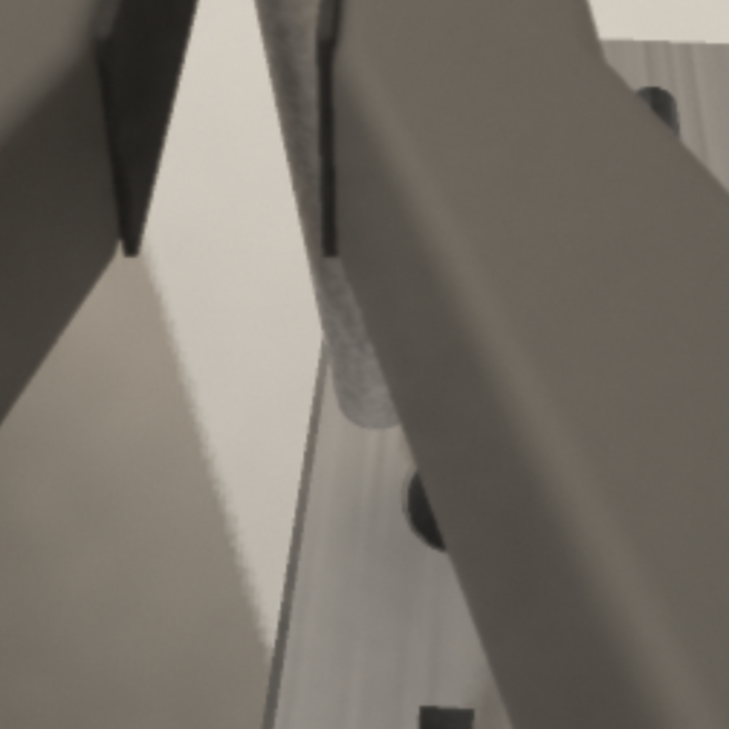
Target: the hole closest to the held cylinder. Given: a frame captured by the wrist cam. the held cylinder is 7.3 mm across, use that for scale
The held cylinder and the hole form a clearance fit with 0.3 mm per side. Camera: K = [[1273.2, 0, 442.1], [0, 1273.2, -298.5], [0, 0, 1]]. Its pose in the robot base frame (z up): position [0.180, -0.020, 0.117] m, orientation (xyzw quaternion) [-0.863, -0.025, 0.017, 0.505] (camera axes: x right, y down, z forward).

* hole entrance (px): (457, 494)
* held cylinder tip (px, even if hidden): (383, 393)
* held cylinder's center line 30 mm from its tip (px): (331, 102)
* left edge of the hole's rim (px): (407, 496)
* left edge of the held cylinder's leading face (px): (350, 396)
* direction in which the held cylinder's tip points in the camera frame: [0.10, 0.89, 0.44]

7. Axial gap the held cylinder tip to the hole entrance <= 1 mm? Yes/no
no
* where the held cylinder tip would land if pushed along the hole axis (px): (386, 459)

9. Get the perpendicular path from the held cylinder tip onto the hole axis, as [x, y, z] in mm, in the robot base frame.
[5.8, -2.4, 0.0]

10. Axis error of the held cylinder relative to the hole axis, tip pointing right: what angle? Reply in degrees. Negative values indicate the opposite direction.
5

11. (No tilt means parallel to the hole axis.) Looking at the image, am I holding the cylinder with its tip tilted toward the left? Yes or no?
No

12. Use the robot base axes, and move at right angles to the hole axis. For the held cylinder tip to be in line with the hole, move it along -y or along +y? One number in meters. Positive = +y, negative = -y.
-0.002

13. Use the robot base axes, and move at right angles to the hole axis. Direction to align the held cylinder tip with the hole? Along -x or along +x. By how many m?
+x, 0.006 m

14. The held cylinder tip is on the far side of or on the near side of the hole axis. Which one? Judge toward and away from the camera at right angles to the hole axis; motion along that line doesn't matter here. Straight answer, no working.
far side

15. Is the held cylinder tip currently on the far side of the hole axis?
yes

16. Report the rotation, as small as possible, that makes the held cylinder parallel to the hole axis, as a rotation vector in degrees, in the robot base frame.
[2, 5, 0]

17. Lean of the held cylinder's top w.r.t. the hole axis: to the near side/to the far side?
far side

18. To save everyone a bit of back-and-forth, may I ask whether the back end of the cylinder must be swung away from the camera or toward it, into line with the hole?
Toward
